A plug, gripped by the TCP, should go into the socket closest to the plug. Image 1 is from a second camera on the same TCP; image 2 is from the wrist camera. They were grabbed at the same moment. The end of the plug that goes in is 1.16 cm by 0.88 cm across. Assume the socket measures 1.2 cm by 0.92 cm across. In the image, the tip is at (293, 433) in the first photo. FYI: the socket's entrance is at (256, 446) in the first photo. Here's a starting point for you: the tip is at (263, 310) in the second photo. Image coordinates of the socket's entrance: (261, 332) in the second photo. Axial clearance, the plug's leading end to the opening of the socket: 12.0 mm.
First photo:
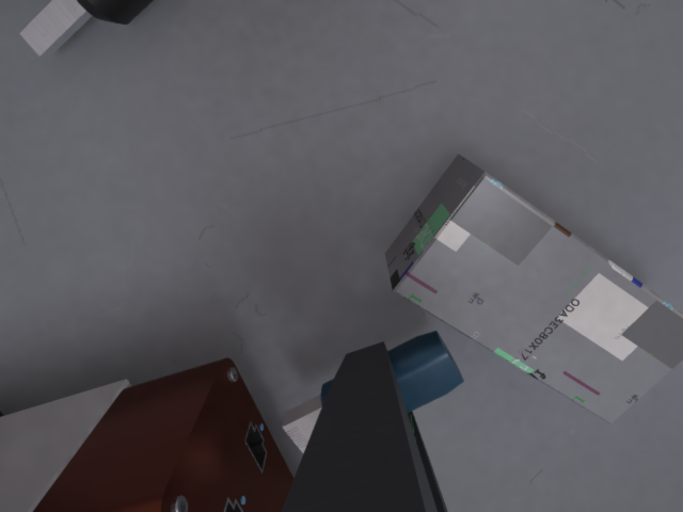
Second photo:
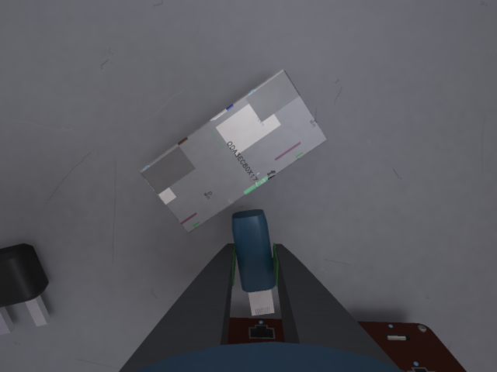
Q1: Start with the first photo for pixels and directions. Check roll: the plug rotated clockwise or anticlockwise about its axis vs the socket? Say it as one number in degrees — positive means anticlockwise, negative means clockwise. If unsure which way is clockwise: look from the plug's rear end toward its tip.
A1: -1

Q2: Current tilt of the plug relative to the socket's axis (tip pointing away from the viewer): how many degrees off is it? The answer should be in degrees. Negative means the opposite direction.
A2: +6

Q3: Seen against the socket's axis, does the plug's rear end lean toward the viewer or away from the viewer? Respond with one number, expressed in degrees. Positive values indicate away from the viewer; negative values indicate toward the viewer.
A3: -6

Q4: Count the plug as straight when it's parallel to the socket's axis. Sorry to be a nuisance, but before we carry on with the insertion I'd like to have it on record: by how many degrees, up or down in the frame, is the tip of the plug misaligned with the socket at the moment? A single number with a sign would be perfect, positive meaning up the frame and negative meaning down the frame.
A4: -10°

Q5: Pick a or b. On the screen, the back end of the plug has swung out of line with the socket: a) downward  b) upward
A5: b
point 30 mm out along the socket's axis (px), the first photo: (348, 422)
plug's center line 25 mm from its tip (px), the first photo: (363, 398)
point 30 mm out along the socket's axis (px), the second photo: (265, 281)
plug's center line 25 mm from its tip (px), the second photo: (256, 267)
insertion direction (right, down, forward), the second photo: [-0.05, 0.97, 0.25]
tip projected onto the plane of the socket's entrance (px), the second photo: (261, 330)
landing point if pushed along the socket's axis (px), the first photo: (257, 442)

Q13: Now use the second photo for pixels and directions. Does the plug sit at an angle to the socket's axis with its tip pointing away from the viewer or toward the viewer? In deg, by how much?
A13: toward, 1 degree

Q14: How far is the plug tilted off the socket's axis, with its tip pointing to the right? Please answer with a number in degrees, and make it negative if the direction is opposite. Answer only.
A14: +12
